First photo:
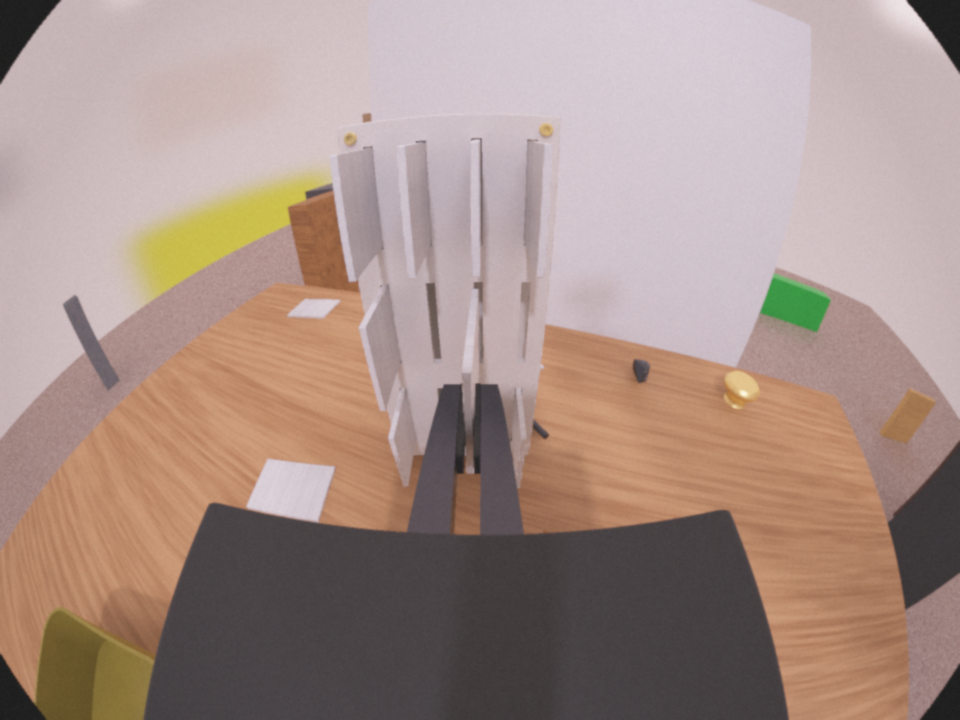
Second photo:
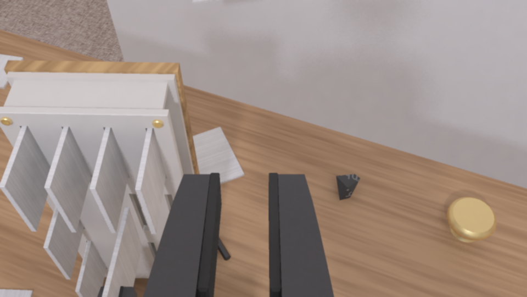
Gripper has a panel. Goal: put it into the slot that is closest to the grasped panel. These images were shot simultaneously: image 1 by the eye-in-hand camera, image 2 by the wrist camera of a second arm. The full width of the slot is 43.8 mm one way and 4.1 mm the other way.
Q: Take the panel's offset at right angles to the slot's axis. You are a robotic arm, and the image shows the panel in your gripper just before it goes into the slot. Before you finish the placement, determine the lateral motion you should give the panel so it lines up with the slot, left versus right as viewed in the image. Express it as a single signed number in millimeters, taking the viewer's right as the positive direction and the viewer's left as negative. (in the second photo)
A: +1.6 mm
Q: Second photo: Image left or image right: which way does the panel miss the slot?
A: Image left
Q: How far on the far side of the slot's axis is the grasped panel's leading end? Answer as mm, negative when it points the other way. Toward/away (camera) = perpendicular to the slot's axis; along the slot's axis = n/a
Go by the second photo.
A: -1.6
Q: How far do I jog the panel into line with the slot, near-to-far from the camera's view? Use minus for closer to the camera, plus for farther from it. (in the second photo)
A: +1.6 mm
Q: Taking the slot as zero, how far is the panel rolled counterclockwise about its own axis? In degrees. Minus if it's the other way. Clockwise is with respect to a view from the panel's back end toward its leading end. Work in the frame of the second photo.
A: 0
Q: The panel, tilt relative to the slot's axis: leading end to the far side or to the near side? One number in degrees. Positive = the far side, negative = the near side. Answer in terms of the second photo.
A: 3
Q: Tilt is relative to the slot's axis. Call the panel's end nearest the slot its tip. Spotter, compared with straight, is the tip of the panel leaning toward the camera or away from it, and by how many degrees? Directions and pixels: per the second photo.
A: Away from the camera, 3°
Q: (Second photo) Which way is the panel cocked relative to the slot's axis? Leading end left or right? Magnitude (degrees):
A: 2 degrees right
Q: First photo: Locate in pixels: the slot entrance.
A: (478, 325)
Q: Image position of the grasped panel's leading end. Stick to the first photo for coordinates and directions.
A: (475, 334)
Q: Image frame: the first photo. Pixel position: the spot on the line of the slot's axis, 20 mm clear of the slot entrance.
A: (478, 350)
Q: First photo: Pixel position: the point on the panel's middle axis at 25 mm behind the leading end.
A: (473, 367)
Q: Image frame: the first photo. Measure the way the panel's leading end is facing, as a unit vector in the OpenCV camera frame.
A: [0.02, -0.57, 0.82]
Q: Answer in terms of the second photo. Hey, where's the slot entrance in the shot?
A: (139, 213)
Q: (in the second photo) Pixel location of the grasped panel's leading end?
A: (133, 227)
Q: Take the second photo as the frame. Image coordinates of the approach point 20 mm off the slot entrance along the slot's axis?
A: (133, 242)
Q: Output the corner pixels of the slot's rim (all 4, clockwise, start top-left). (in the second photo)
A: (128, 193), (135, 193), (149, 230), (142, 230)
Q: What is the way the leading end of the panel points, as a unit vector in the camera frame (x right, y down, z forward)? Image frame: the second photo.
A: [0.05, -0.76, 0.65]
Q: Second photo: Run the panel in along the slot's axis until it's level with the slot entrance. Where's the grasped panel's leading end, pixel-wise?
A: (137, 211)
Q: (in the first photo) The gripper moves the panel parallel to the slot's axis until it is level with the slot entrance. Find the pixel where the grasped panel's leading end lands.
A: (476, 321)
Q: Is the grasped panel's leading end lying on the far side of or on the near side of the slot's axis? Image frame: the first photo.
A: Near side
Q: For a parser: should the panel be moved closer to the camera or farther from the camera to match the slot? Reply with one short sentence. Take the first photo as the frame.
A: It should be moved farther from the camera.
